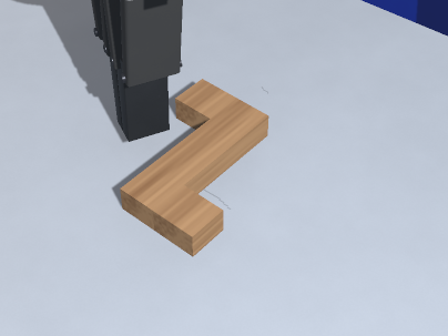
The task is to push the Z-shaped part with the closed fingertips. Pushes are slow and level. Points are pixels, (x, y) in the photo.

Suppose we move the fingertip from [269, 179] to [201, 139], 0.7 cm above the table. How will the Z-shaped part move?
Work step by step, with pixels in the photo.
In the photo, it goes mostly left.
The center of mass is at [197, 160].
The push's line passes above the center of mass.
Pushing left, above the center of mass, turns it counterclockwise.
Answer: It slides, and turns counterclockwise by about 30° (seen from above).
